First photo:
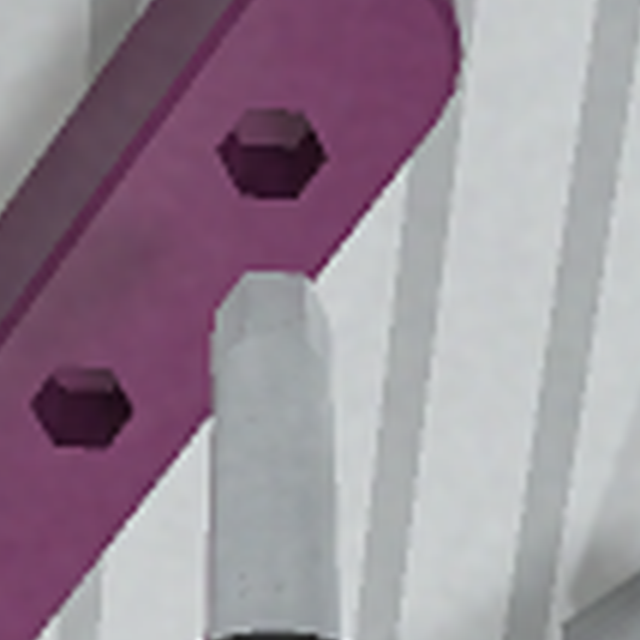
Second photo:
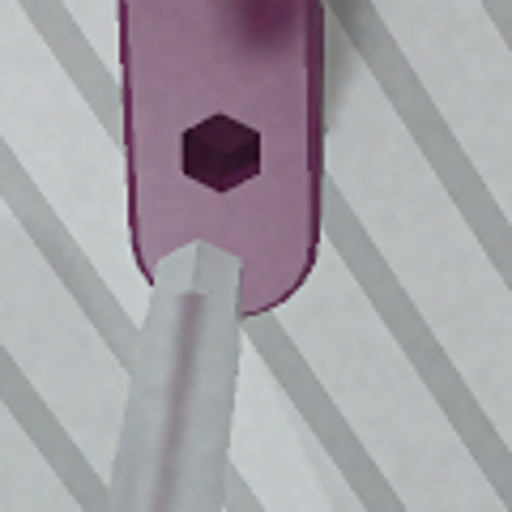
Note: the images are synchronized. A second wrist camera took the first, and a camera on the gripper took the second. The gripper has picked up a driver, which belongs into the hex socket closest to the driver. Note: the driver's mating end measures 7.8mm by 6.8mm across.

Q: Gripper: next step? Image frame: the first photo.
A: It's lined up and straight, so slide it straight in.
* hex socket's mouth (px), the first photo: [271, 154]
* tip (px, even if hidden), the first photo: [272, 314]
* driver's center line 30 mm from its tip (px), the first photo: [273, 552]
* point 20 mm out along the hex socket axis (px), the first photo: [271, 278]
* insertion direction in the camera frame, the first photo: [0.01, -0.54, 0.84]
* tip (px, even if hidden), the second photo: [200, 278]
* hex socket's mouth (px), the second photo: [220, 153]
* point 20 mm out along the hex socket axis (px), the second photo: [205, 249]
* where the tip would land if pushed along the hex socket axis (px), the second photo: [220, 153]
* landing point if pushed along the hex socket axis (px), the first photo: [272, 154]
